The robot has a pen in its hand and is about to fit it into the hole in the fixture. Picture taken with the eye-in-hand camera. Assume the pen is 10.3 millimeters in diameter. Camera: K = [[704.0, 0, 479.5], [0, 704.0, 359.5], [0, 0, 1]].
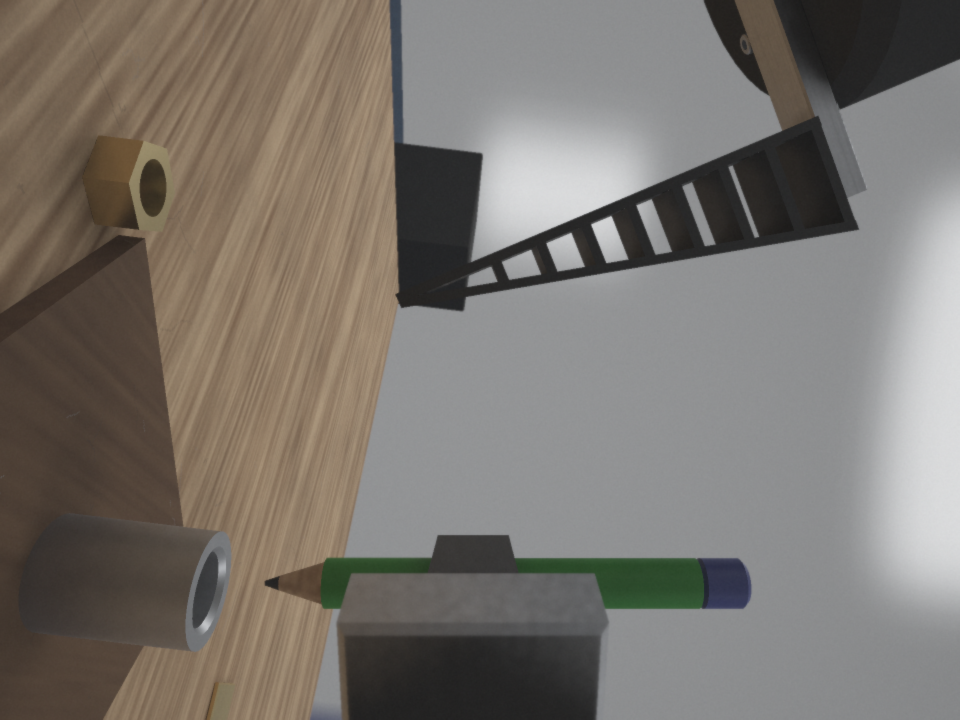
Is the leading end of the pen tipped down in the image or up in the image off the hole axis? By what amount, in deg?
Down, 6°
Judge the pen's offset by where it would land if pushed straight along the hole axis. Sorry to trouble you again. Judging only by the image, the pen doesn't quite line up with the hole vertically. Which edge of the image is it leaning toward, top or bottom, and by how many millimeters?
Top, 2.7 mm
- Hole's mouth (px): (210, 590)
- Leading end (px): (265, 583)
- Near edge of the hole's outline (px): (198, 588)
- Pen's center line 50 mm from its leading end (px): (502, 583)
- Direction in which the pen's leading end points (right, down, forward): [-1.00, 0.00, -0.01]
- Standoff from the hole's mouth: 10.8 mm
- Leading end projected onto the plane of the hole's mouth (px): (213, 576)
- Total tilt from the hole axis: 7°
